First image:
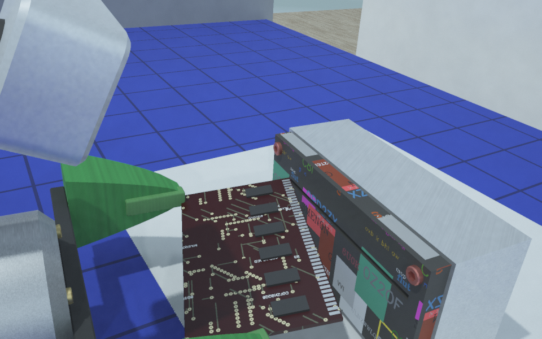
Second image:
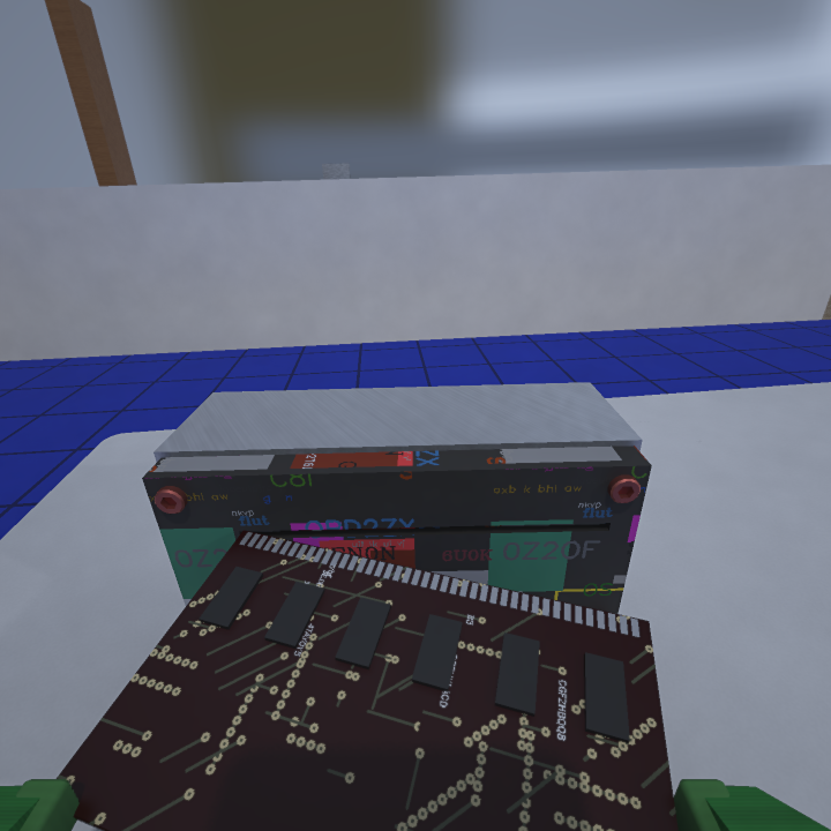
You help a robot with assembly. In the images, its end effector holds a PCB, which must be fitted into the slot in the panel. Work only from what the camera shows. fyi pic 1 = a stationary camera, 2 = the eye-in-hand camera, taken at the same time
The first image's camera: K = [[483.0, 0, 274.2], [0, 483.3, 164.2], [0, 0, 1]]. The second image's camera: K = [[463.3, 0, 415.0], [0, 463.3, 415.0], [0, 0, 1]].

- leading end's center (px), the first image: (311, 235)
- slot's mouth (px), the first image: (339, 229)
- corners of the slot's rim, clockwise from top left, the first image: (291, 179), (406, 292), (404, 297), (291, 183)
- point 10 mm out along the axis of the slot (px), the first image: (318, 234)
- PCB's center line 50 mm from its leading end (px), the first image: (187, 258)
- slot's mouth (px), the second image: (424, 531)
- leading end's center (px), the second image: (425, 572)
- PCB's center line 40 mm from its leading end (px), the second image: (353, 803)
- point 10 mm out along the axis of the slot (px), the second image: (424, 561)
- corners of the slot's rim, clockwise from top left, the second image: (244, 531), (604, 523), (603, 530), (246, 538)
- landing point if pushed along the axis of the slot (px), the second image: (424, 530)
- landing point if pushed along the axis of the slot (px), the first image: (339, 228)

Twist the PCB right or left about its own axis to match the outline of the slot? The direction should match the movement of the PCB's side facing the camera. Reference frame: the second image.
left

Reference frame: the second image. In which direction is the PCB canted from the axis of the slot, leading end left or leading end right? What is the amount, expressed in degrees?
right, 16.1 degrees

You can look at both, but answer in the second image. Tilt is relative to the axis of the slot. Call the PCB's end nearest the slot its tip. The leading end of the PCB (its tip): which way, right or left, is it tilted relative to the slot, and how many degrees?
Right, 16.1°

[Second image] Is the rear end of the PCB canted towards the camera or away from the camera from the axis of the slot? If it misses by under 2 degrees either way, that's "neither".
away

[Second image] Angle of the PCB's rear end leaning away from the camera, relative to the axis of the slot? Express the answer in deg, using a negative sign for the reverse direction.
8.7
